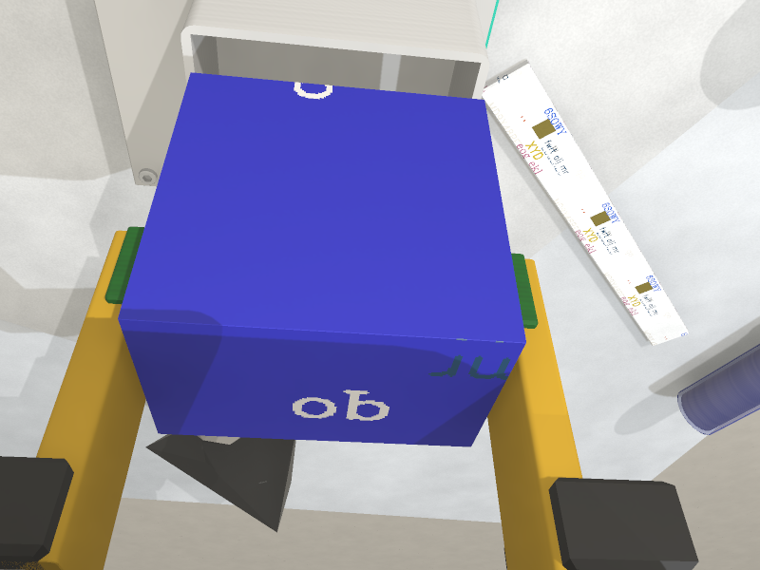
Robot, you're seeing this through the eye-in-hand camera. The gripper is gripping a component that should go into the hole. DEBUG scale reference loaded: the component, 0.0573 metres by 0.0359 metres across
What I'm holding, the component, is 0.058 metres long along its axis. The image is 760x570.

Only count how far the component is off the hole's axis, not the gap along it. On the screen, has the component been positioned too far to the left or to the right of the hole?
It has been positioned too far to the right.
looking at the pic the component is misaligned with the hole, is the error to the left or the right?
to the right
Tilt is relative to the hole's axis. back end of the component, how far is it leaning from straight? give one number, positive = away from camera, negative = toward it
+2°
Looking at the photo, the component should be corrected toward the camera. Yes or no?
Yes
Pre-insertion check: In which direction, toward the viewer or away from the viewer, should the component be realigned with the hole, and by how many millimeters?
Toward the viewer, 2.3 mm
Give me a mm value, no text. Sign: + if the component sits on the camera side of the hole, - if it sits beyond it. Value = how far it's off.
-2.3
